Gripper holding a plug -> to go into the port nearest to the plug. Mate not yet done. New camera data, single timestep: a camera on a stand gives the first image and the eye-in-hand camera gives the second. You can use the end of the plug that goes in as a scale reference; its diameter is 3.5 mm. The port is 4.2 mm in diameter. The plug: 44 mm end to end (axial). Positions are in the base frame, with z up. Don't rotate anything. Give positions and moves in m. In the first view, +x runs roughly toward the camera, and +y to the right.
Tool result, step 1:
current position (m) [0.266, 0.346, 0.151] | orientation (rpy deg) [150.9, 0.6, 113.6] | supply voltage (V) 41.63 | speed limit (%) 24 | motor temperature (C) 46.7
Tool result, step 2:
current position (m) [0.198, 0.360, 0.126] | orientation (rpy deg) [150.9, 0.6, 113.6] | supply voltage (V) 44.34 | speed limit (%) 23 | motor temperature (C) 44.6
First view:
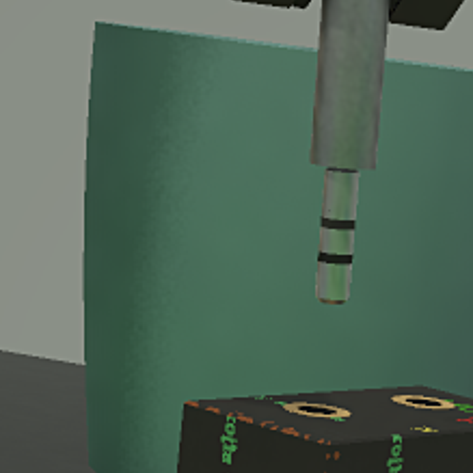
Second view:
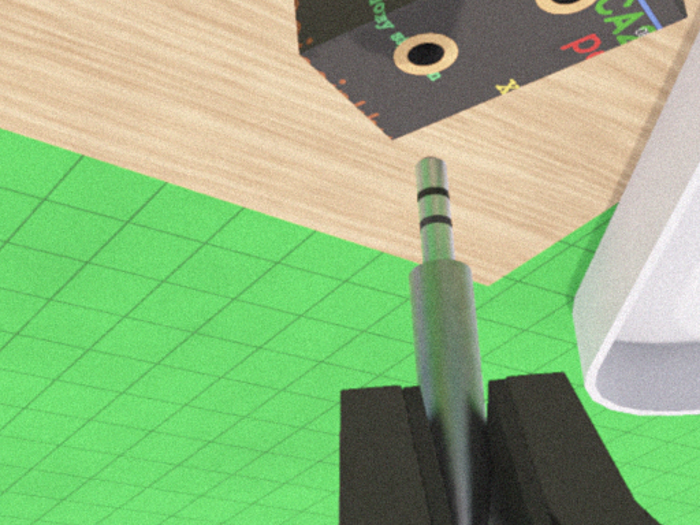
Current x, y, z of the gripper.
[0.198, 0.360, 0.126]
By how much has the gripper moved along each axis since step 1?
[-0.068, 0.014, -0.025]
